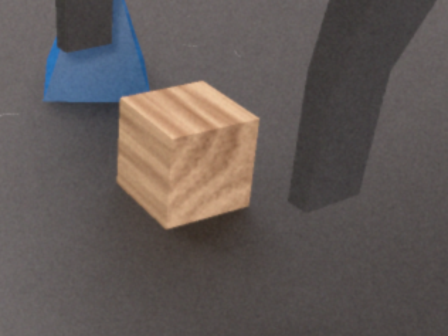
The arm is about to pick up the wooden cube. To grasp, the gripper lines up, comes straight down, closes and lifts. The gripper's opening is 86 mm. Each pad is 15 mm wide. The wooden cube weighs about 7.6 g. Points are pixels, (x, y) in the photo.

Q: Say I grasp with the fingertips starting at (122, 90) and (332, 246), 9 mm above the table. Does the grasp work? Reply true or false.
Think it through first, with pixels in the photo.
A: Way in: clear.
The fingers overlap it by 14 mm from their tips.
Width at the pads: 22 mm
Once gripped, the pads press on it head-on.
Weight: about 7.6 g
Center of mass: (185, 152), 8 mm horizontally from the middle of where it's gripped
The pads can hold that.
Answer: true
